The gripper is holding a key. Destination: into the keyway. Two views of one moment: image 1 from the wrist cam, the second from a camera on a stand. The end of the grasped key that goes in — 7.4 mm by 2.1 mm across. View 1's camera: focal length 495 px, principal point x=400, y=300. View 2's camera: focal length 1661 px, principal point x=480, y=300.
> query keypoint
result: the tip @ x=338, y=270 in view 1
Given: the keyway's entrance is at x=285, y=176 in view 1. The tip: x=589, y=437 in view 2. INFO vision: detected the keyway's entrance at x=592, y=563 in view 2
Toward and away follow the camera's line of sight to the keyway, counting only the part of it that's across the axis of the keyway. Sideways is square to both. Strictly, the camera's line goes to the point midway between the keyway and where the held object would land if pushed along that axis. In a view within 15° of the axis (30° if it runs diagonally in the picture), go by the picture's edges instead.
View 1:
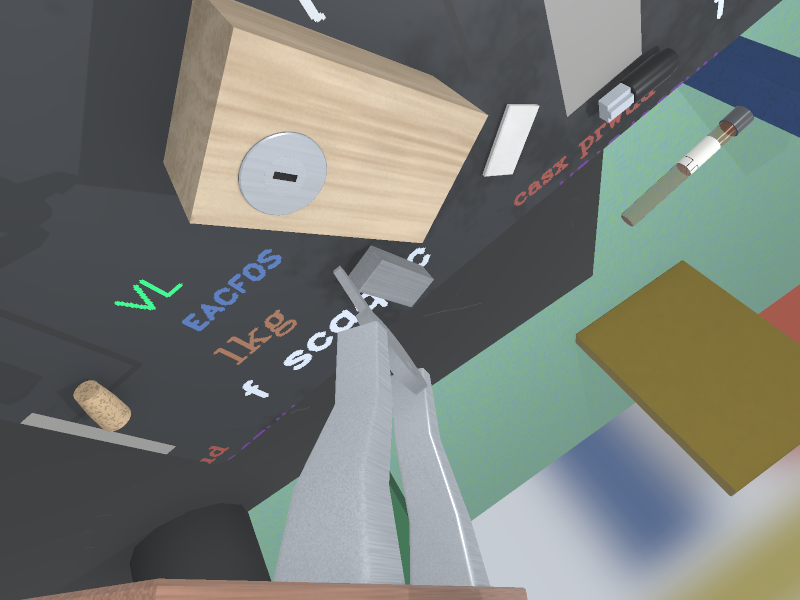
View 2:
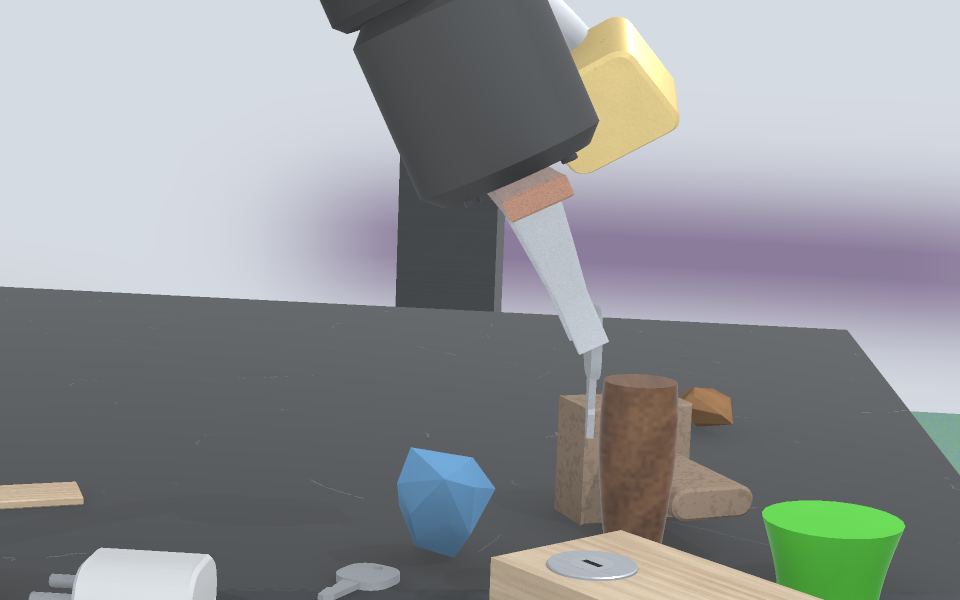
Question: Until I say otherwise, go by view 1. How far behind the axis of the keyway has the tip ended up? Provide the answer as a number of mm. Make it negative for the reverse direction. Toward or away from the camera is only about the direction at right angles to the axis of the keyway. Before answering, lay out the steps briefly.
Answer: View 1: tip at x=338, y=270, keyway at x=285, y=176
View 2: tip at x=589, y=437, keyway at x=592, y=563
Let g be the gap along the axis, d the offset away from view 1's camera, and s the offset to the right in view 1
s ≈ -2.8 mm
In view 1 it looks 26.9 mm out along the axis: 0.58 g + 0.82 d + 0.01 s = 26.9
In view 2 it looks 37.0 mm out along the axis: 0.96 g - 0.29 d + 0.01 s = 37.0
Solving: g = 40.0 mm, d = 4.6 mm
Answer: 4.6
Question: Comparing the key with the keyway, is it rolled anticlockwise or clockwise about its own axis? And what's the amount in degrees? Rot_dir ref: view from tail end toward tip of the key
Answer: 37° clockwise
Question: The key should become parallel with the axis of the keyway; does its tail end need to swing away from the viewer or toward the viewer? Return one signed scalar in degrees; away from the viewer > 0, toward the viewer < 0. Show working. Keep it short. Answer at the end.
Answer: If it were straight, the key would be seen about 47° from end-on
It's seen about 50° from end-on
Its tail end leans 50 - 47 = 3° away from the viewer, so its tip points toward the viewer
Answer: -3
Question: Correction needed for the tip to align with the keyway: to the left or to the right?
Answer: Right
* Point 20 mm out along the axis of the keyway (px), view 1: x=310, y=212
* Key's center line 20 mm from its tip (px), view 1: x=373, y=322
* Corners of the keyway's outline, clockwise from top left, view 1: x=274, y=171, x=298, y=175, x=295, y=182, x=272, y=178
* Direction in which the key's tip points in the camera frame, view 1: [-0.49, -0.67, 0.55]
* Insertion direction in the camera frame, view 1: [-0.49, -0.64, 0.59]
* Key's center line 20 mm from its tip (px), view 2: x=591, y=372
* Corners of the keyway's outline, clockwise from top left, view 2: x=580, y=560, x=586, y=559, x=604, y=566, x=598, y=567
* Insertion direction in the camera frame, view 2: [-0.04, 0.99, 0.14]
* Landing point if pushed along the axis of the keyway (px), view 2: x=583, y=567
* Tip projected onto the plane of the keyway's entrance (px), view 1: x=285, y=192
